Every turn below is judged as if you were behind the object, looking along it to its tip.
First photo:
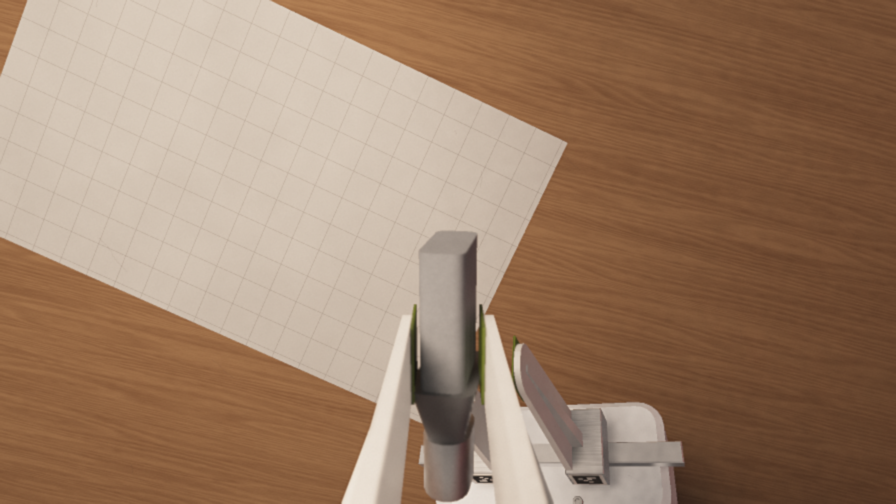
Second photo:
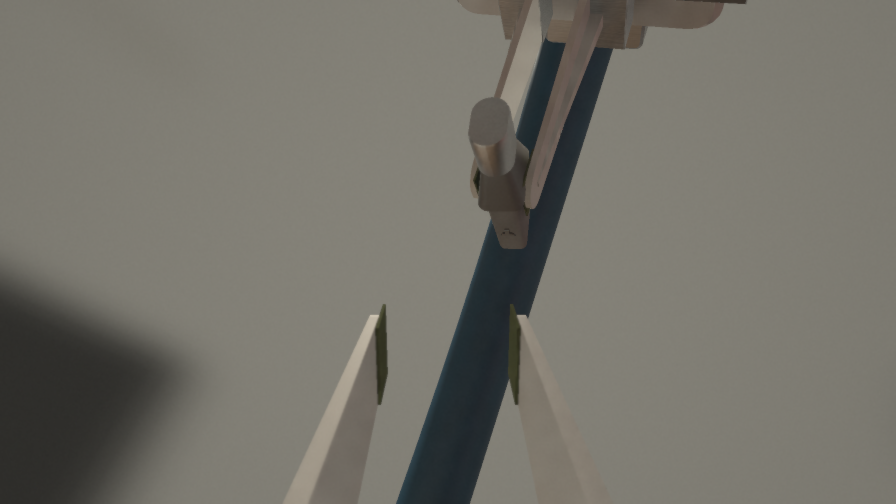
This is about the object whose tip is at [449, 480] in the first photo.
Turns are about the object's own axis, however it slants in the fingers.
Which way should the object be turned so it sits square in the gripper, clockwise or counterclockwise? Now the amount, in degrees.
counterclockwise, 11°
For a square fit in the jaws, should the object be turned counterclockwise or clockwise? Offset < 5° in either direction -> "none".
counterclockwise
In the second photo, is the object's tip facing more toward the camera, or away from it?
toward
